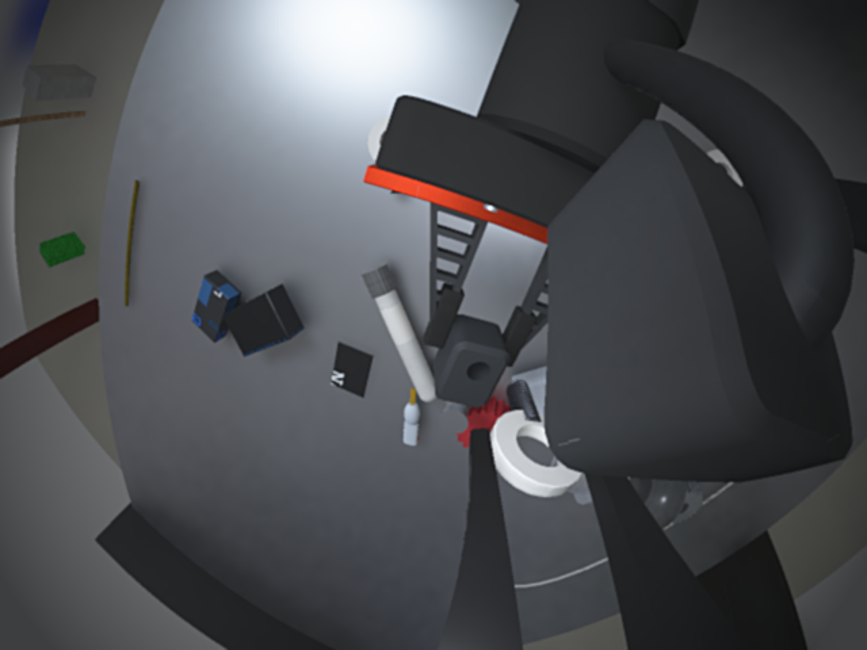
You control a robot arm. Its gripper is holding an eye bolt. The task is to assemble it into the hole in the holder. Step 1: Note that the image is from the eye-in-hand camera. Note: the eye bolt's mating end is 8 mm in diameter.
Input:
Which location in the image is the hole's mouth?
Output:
(478, 371)

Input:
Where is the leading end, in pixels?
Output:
(516, 388)

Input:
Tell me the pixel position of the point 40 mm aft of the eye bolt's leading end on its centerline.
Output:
(548, 485)

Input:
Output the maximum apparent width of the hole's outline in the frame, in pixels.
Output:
24 px

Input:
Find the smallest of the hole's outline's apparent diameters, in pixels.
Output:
19 px

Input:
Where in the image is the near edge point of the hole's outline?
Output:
(476, 362)

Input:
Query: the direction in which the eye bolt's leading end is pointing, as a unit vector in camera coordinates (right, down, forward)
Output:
[-0.03, -0.51, 0.86]

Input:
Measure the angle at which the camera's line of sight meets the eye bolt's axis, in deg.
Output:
43.2°

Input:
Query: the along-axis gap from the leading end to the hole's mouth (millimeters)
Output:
16.4 mm

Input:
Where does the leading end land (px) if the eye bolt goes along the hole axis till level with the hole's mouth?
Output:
(507, 359)

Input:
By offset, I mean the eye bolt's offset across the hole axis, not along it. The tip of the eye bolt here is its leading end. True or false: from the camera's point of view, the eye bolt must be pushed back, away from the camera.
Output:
True

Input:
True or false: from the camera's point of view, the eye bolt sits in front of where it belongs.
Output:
True

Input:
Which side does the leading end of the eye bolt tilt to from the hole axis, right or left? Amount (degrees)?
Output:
Left, 1.1°
